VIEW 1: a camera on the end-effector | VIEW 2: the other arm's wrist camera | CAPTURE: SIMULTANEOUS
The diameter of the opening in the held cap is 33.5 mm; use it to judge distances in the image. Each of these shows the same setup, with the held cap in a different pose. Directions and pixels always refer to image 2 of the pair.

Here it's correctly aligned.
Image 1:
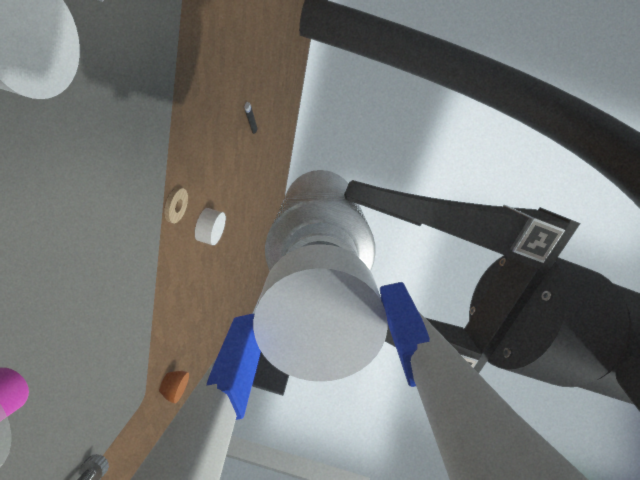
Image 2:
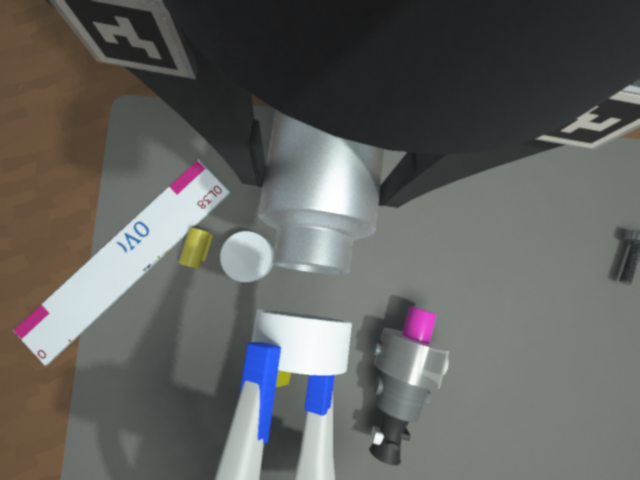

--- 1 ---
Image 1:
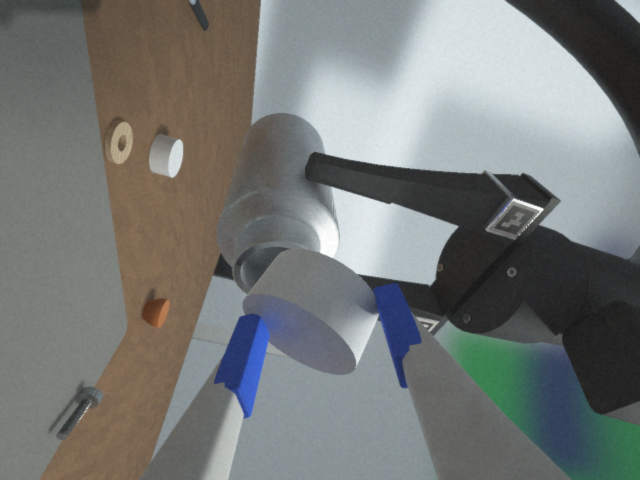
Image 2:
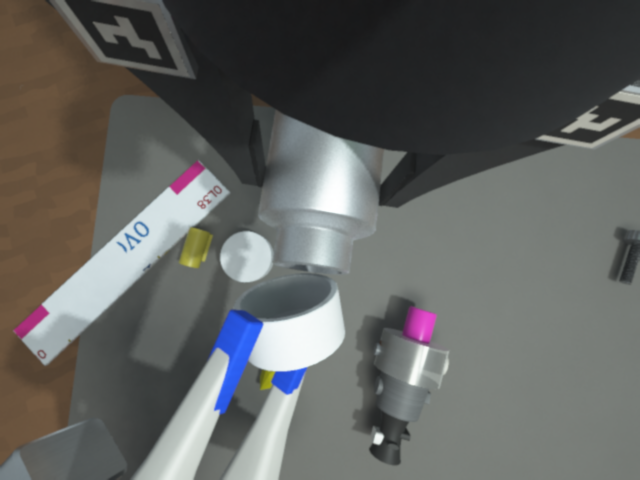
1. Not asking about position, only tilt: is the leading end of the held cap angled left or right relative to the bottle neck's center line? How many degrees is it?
18° left
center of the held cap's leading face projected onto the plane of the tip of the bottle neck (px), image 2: (290, 262)

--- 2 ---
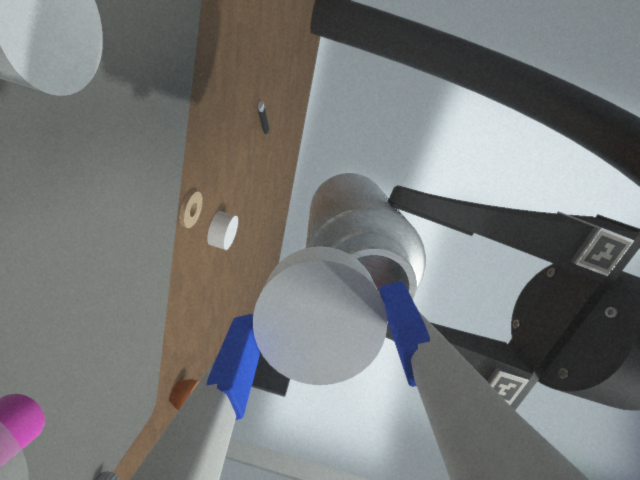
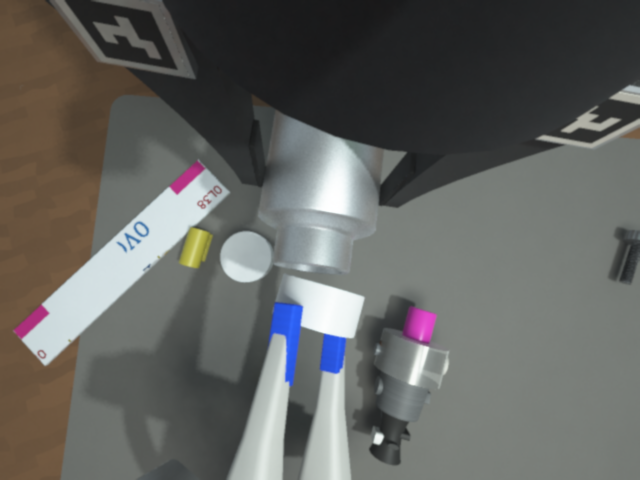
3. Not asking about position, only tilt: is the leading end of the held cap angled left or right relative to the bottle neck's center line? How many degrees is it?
9° right
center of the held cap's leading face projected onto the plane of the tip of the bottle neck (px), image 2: (325, 274)

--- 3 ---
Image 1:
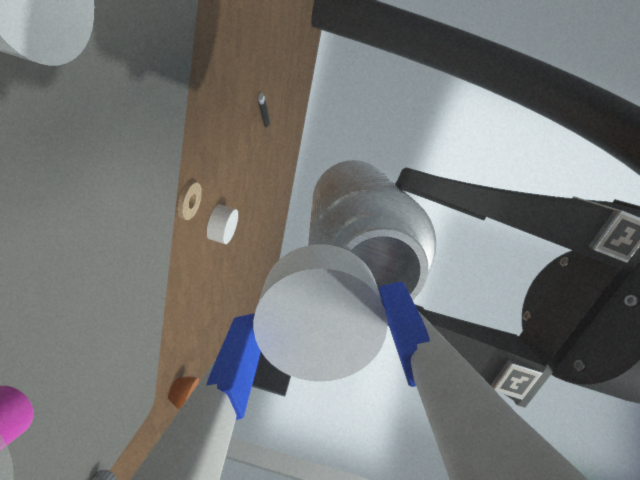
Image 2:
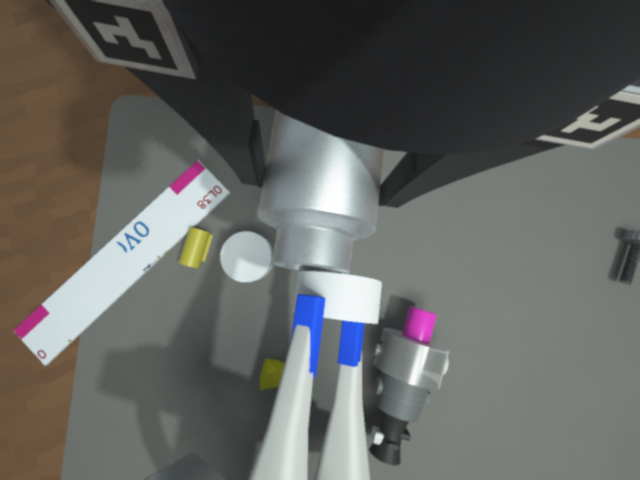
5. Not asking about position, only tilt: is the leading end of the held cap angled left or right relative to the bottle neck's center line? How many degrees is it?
0°
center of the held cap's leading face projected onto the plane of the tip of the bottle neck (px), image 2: (339, 276)
